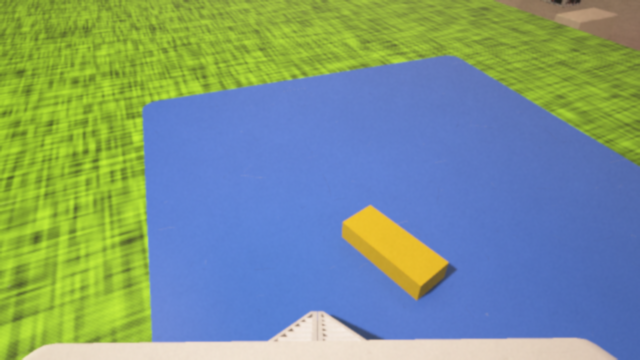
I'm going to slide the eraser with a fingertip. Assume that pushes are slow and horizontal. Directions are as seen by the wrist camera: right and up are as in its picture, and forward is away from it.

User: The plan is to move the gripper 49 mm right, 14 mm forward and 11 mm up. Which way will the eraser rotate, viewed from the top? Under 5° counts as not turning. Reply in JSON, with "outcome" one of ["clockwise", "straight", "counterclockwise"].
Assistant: {"outcome": "counterclockwise"}

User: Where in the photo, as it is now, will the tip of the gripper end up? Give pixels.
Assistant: [424, 282]

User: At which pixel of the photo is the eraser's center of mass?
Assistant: [391, 248]

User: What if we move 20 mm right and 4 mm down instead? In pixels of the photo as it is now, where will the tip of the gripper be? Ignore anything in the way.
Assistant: [364, 327]

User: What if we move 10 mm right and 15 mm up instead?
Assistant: [340, 281]

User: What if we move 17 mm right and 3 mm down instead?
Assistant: [357, 326]

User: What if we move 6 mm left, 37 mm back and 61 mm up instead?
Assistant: [297, 170]

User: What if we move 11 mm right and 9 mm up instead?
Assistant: [342, 296]

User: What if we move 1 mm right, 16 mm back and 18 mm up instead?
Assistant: [319, 286]
